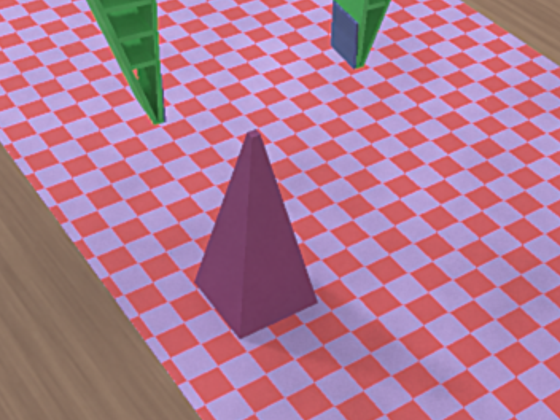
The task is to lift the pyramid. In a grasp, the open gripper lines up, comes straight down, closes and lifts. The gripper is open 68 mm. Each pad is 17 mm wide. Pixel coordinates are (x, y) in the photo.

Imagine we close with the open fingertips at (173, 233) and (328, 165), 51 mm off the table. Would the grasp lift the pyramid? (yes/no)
yes
